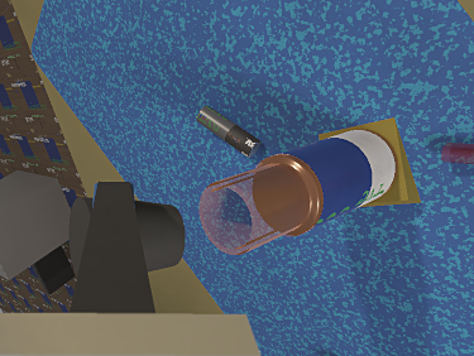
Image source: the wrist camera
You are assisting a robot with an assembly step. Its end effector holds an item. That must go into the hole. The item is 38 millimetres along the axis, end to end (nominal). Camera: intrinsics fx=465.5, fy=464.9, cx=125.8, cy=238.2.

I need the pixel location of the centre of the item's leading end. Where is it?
(170, 235)
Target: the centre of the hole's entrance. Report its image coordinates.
(226, 218)
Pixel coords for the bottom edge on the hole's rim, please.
(238, 248)
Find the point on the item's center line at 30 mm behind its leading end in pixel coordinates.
(100, 238)
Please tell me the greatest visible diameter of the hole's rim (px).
65 px
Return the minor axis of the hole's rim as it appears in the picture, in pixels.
45 px
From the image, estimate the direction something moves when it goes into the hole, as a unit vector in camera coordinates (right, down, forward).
[0.80, -0.30, 0.52]
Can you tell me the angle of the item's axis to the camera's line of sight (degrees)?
62°
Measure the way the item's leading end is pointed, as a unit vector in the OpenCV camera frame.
[0.92, -0.05, 0.38]
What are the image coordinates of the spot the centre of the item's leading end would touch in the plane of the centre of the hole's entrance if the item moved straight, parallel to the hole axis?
(242, 207)
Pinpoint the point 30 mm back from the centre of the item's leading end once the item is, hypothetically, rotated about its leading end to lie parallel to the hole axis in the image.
(109, 259)
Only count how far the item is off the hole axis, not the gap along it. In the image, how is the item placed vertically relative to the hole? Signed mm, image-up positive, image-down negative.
+2 mm
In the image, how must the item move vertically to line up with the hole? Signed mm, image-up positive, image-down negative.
-2 mm
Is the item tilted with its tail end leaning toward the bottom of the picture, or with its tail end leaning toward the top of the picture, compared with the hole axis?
Up
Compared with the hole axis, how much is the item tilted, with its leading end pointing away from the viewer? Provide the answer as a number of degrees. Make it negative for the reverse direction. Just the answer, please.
-7
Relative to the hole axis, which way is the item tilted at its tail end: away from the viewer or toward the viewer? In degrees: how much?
Away, 7°
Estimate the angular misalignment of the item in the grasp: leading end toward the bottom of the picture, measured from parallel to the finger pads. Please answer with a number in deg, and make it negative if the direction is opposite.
8
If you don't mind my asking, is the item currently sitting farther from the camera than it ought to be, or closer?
closer
